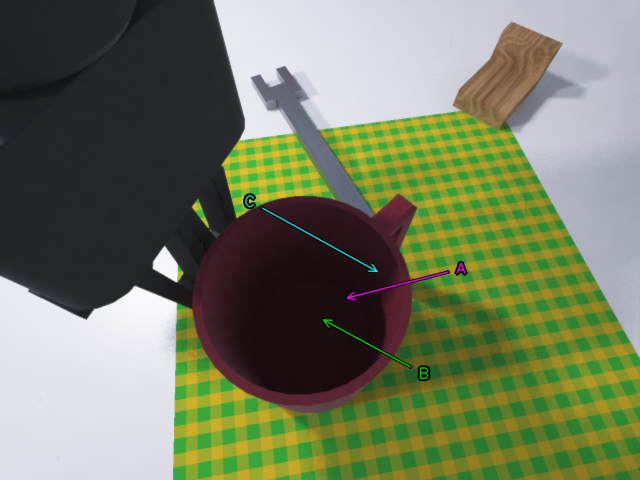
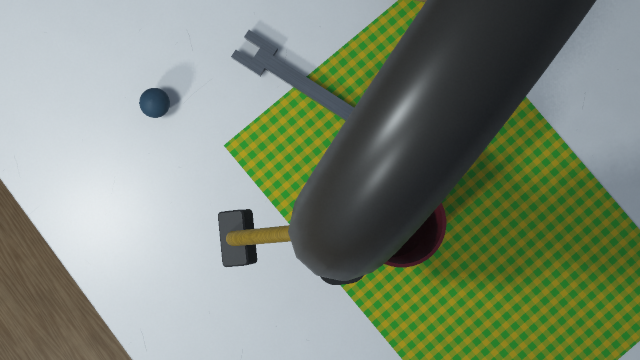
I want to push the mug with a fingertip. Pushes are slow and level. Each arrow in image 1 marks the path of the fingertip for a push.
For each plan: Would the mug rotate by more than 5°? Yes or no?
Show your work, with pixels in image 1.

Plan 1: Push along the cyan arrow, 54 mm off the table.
Center of mass: (316, 316)
Path: (262, 208) to (377, 271)
Looking along the push, its line passes 37 mm left of the center of mass.
Pushing on the left turns it clockwise.
Answer: Yes
